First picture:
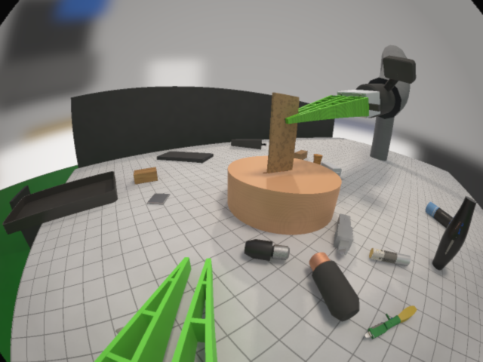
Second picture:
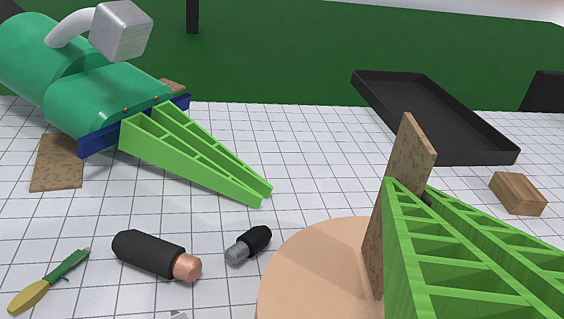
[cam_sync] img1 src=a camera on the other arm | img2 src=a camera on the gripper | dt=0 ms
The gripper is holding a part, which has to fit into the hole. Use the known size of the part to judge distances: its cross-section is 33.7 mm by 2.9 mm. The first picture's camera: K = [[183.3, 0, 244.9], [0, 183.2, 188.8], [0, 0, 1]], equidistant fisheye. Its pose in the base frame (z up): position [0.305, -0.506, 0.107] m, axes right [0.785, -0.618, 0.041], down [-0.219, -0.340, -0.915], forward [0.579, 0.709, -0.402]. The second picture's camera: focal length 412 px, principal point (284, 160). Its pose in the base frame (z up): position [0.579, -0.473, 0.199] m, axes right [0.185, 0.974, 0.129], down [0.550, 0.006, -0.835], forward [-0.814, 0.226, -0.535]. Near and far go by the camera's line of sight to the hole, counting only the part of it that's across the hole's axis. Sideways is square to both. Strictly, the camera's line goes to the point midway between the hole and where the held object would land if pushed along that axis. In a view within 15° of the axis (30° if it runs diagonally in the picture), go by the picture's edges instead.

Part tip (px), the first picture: (280, 171)
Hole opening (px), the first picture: (275, 171)
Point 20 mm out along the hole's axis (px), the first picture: (277, 154)
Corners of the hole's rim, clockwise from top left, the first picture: (262, 172), (286, 170), (288, 170), (263, 173)
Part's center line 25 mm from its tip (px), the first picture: (282, 148)
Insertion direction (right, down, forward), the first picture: [-0.04, 0.91, 0.40]
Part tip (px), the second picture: (369, 273)
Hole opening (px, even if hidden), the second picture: (388, 283)
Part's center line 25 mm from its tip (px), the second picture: (382, 235)
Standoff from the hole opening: 4 mm
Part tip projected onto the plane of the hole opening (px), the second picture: (368, 278)
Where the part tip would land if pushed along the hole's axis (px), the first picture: (279, 174)

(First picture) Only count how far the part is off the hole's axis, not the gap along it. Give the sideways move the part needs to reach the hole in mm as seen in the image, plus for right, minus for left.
-5 mm

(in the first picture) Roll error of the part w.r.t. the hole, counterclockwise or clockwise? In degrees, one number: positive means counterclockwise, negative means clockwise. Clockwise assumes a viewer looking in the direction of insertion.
4

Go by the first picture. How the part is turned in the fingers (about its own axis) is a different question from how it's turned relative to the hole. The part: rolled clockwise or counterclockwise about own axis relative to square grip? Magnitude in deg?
4° counterclockwise

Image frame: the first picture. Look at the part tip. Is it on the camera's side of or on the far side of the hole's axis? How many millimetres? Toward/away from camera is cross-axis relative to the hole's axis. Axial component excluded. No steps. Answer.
9 mm to the camera's side
